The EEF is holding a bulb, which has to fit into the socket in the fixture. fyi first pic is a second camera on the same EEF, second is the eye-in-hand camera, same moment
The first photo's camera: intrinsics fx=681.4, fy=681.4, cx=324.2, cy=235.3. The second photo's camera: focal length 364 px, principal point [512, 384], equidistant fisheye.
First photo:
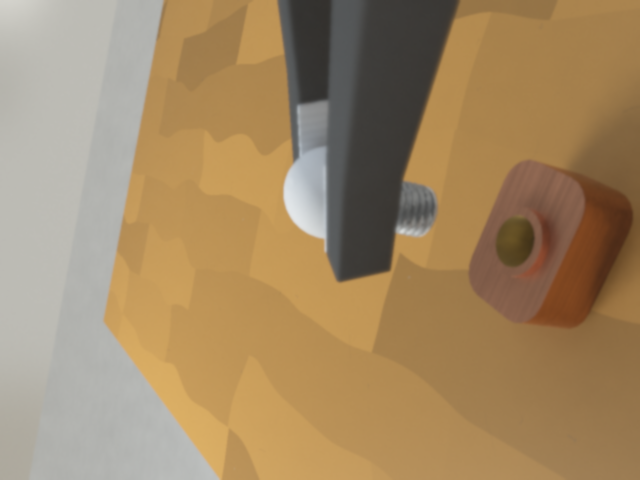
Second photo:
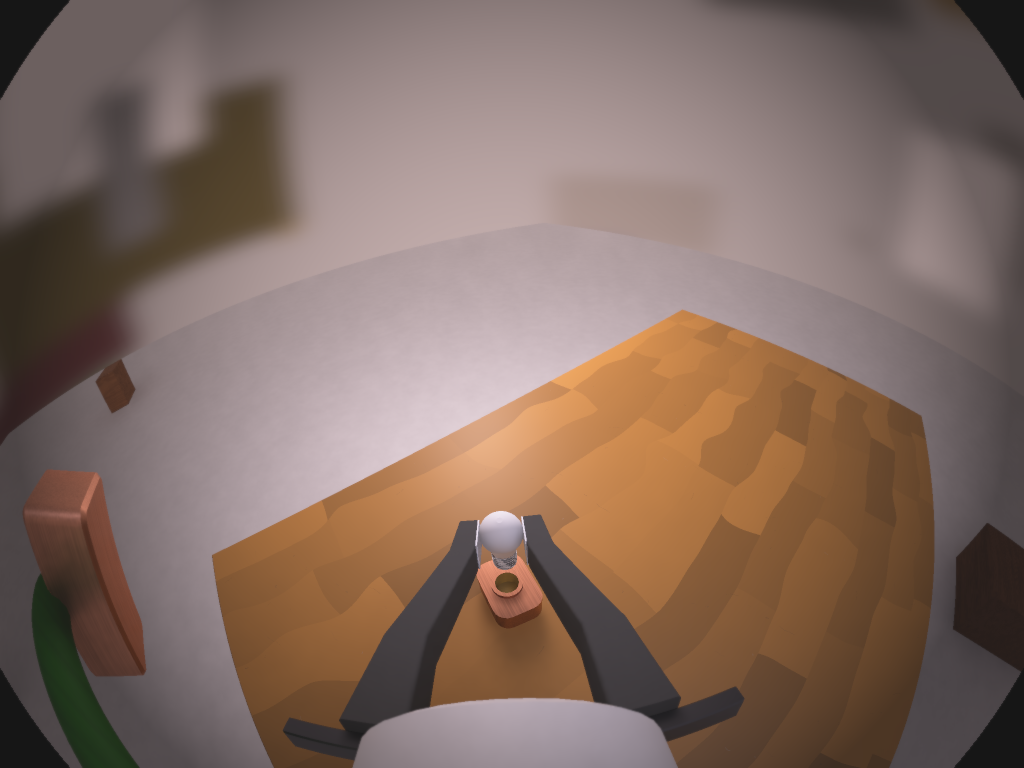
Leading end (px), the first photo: [422, 211]
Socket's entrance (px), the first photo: [514, 241]
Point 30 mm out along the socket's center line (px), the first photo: [434, 225]
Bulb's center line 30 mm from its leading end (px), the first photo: [325, 191]
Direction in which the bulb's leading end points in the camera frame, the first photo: [0.86, 0.14, 0.50]
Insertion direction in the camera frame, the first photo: [0.86, 0.15, 0.49]
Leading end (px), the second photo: [505, 560]
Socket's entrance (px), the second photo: [506, 582]
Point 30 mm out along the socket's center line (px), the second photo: [503, 560]
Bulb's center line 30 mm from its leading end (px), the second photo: [501, 531]
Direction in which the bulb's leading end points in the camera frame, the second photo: [0.05, 0.84, 0.54]
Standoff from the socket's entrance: 35.6 mm
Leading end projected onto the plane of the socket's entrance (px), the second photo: [508, 586]
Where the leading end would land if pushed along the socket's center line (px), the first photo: [519, 232]
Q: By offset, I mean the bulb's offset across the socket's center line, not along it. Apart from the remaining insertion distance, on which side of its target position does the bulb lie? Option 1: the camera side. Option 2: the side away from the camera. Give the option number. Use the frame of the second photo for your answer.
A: 1
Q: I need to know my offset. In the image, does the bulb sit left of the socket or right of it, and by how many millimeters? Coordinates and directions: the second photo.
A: Right of it, 0.7 mm
